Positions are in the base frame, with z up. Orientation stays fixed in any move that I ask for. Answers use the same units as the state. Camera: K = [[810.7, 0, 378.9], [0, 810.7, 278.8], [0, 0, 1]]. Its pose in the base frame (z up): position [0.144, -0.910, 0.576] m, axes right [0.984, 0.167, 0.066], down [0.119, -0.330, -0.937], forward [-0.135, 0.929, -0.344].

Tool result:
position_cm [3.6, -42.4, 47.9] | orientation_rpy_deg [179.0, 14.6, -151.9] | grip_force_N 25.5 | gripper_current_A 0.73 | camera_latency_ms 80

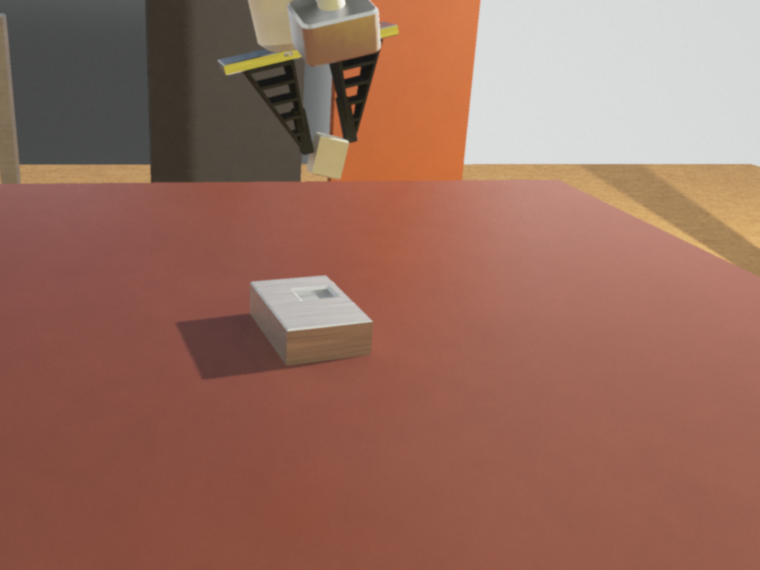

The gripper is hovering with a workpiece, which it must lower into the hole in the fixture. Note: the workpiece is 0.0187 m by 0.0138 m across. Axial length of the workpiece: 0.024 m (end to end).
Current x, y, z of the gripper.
[3.6, -42.4, 47.9]

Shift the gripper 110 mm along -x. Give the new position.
[-7.4, -42.4, 47.9]
